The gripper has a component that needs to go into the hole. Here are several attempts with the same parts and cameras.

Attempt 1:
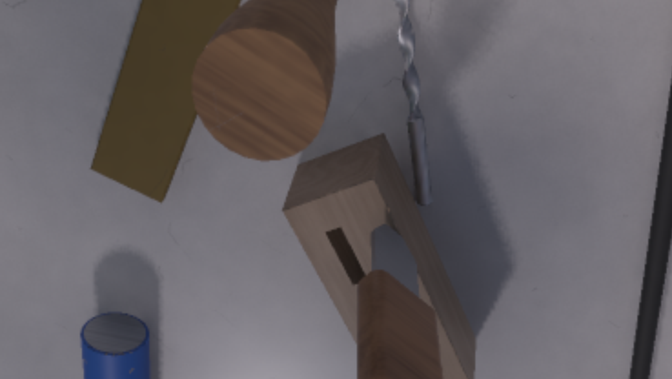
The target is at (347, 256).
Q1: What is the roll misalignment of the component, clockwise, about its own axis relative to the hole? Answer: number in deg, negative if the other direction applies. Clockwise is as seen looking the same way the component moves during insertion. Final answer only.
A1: -23
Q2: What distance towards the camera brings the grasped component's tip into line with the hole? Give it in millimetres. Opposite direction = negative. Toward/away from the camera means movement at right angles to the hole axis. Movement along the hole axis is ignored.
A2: -10.7
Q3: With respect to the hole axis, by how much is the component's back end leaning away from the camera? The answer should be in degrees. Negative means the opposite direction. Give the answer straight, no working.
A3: -4
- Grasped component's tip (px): (392, 231)
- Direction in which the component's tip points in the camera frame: [0.00, -0.66, 0.75]

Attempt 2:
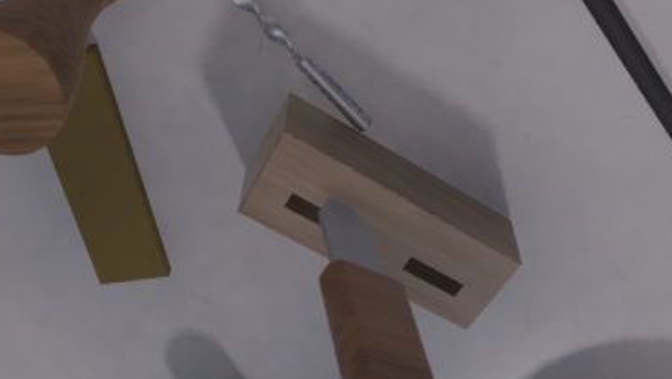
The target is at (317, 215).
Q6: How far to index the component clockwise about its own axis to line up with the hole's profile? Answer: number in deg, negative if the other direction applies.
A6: 0
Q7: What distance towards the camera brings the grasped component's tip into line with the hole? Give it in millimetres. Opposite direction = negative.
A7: -8.9
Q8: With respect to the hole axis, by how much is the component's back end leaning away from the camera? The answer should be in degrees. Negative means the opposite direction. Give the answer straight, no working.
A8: 6
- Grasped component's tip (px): (339, 202)
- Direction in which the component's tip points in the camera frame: [-0.17, -0.73, 0.66]

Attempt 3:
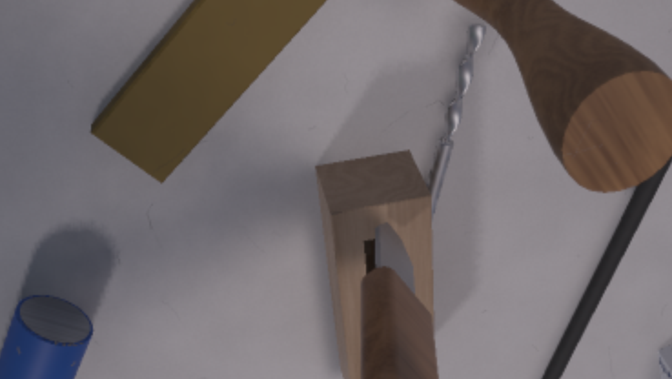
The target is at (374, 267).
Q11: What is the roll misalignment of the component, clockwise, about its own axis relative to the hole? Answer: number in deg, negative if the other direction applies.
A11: -32
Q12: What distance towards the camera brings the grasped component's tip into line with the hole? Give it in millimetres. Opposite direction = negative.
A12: -9.7
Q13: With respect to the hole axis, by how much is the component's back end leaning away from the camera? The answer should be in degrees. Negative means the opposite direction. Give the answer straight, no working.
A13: -7
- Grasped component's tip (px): (393, 230)
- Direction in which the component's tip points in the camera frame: [0.00, -0.66, 0.75]

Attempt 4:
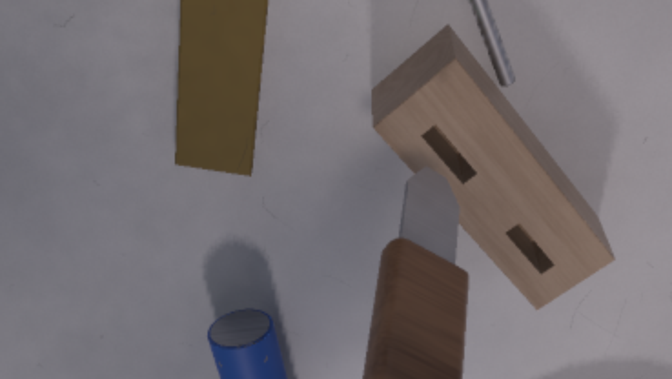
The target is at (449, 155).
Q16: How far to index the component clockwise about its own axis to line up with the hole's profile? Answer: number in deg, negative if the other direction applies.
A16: 18
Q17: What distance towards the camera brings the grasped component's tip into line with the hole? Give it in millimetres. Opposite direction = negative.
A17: -3.0
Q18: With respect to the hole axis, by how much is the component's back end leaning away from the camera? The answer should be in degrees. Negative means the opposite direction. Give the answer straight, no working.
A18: 11
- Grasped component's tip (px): (435, 172)
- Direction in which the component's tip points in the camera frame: [0.12, -0.80, 0.59]

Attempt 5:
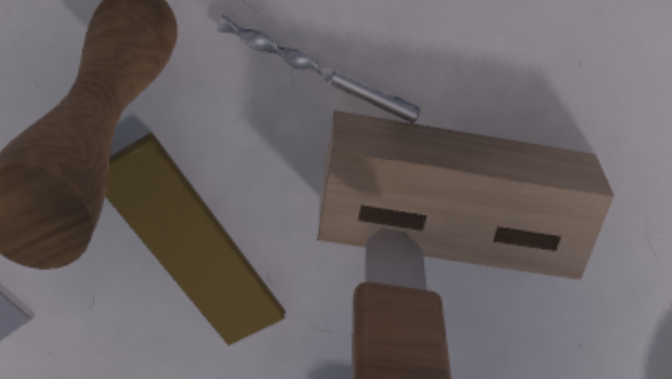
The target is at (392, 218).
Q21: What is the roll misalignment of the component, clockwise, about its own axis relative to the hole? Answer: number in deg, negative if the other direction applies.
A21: 0
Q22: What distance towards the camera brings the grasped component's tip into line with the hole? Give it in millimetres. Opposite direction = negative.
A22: -0.1
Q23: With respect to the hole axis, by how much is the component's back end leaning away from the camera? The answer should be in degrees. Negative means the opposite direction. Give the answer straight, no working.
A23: 0
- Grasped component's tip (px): (393, 231)
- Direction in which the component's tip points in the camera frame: [0.00, -0.66, 0.75]

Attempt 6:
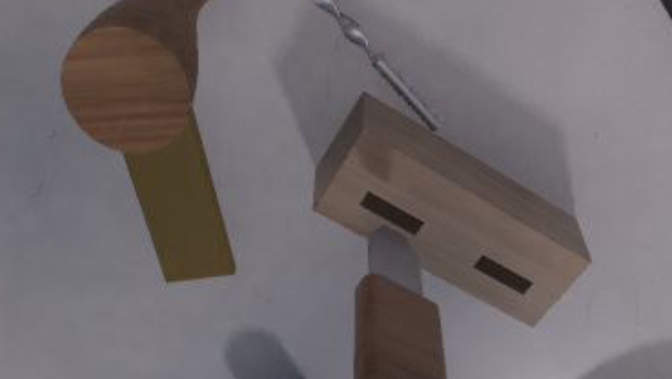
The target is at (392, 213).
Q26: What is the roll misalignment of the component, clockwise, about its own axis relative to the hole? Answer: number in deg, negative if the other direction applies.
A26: 0
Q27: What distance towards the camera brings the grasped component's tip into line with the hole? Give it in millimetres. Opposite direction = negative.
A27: 0.0
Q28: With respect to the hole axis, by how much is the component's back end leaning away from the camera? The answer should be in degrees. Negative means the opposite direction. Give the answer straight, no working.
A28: 0
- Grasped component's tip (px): (393, 231)
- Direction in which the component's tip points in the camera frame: [0.00, -0.66, 0.75]

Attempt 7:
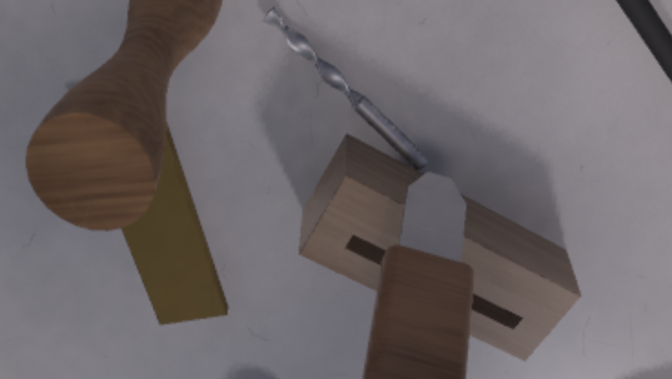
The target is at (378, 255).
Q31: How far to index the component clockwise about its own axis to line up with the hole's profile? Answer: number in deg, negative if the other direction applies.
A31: 14
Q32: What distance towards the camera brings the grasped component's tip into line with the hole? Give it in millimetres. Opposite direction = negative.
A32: -22.8
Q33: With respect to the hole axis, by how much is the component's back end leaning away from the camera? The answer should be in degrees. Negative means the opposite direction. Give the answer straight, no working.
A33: 11
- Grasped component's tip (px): (439, 176)
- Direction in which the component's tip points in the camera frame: [0.13, -0.79, 0.60]

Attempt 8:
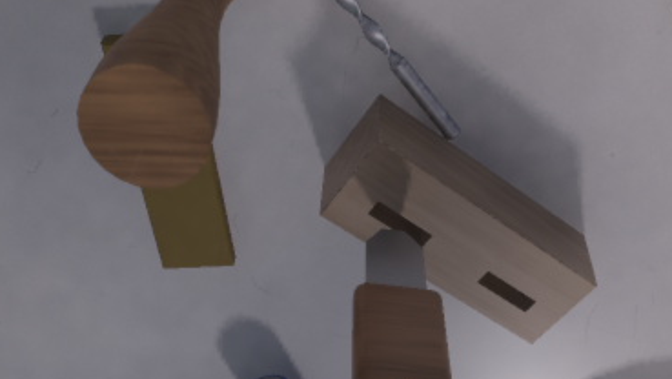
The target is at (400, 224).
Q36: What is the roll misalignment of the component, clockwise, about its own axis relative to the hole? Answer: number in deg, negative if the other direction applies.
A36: -28
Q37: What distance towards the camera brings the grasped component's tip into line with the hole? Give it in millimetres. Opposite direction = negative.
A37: -0.1
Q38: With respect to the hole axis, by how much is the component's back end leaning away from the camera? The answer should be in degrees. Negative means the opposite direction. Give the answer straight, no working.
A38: -4
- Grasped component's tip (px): (393, 231)
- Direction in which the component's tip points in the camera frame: [0.00, -0.66, 0.75]
